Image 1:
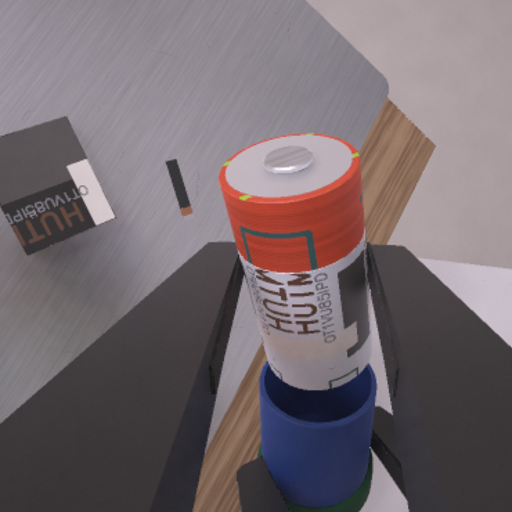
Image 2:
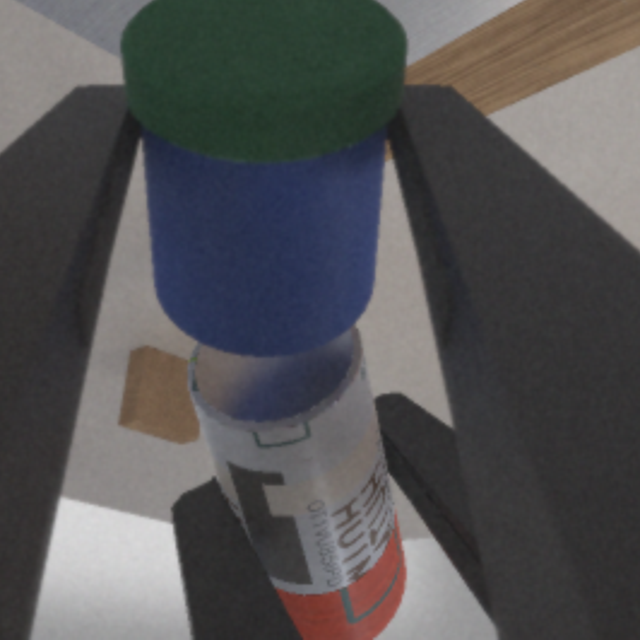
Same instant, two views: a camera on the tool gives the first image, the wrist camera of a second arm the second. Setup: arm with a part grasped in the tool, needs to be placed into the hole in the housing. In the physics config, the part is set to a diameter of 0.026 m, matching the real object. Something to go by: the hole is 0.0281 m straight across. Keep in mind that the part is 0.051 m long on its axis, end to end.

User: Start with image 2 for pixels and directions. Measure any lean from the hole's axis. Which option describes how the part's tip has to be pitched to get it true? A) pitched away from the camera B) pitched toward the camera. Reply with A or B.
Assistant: B
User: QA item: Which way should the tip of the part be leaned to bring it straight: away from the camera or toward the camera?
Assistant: The tip should be leaned 3° toward the camera.
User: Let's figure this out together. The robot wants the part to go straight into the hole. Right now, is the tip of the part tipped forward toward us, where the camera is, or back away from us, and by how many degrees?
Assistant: Back away from us, 3 degrees.
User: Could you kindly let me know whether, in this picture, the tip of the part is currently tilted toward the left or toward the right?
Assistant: The tip is tilted toward the left.
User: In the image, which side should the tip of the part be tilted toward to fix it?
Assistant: Right
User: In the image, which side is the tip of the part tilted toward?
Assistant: Left
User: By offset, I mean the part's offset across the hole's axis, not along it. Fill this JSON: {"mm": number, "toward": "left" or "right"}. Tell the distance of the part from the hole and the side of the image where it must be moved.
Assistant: {"mm": 1, "toward": "left"}
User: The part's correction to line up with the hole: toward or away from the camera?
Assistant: Away
